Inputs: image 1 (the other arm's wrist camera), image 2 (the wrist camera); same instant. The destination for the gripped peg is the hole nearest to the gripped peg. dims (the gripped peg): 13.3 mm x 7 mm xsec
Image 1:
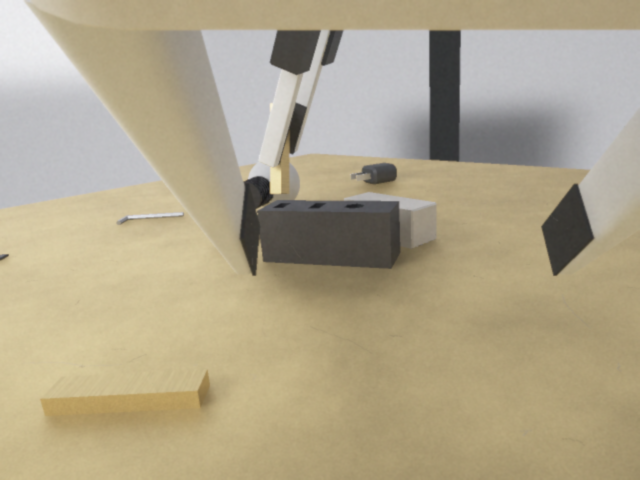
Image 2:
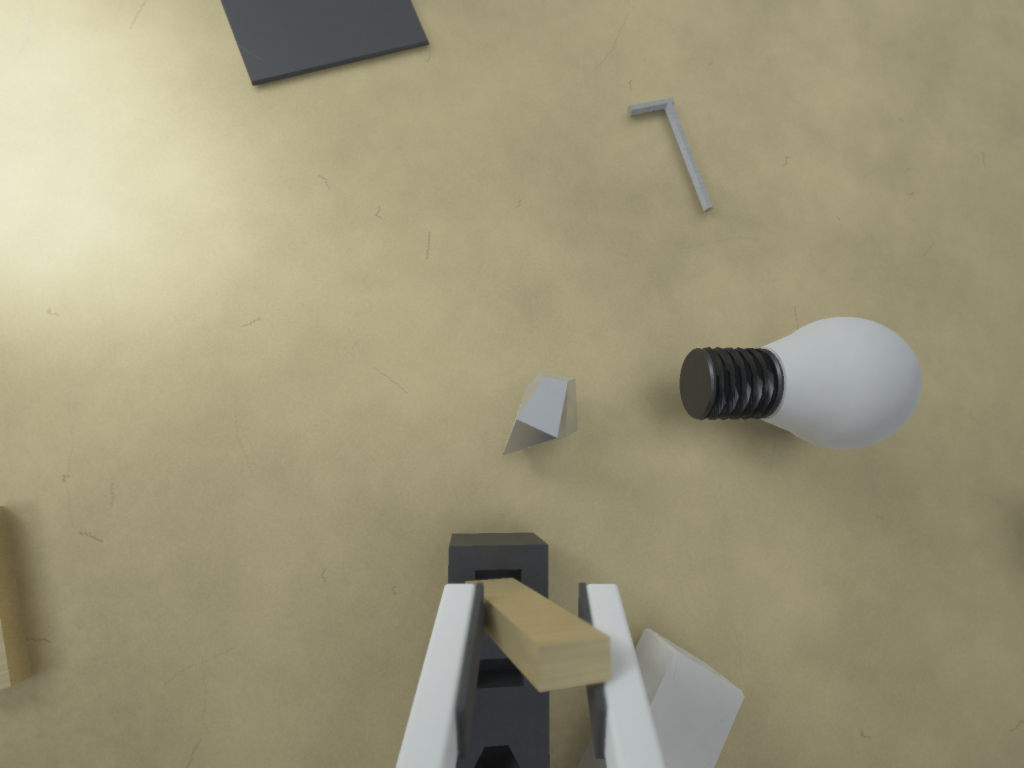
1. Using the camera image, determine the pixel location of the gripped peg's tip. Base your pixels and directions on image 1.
(280, 193)

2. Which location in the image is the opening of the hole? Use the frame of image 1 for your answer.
(282, 205)

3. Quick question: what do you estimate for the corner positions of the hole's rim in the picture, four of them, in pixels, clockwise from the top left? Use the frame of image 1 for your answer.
(272, 207), (281, 202), (291, 202), (282, 207)

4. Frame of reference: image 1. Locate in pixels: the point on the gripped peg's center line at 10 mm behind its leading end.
(280, 177)

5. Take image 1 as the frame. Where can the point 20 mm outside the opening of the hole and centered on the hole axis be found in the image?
(278, 174)

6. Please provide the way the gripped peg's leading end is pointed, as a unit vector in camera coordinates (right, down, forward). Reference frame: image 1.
[-0.01, 1.00, 0.08]

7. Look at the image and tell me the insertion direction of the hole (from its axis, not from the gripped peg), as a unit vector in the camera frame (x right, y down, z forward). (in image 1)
[0.07, 0.95, 0.29]

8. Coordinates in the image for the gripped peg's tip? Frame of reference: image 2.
(489, 593)

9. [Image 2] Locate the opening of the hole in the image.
(498, 582)

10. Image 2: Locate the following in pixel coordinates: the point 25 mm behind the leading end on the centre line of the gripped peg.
(519, 617)

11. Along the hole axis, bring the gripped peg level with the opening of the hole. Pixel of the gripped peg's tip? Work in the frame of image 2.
(488, 586)

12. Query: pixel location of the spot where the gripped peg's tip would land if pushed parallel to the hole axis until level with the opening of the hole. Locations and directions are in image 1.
(281, 206)

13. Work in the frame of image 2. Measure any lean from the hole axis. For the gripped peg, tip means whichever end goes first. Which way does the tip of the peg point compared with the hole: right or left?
Left

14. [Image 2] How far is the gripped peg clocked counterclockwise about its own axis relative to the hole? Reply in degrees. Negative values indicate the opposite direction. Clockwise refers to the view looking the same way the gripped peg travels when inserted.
0

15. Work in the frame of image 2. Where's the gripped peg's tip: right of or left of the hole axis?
Left

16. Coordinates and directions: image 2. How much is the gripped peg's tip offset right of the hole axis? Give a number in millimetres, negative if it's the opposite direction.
-3.0

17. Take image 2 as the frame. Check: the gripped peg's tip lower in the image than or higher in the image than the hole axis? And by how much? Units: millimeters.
Lower, 1.0 mm

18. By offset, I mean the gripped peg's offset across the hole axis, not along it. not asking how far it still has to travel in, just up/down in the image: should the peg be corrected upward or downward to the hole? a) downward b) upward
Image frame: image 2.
b

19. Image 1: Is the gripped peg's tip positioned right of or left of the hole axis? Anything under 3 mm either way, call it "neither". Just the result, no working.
neither

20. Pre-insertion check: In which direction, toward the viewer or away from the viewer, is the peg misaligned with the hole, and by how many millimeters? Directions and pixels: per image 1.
Toward the viewer, 3.1 mm
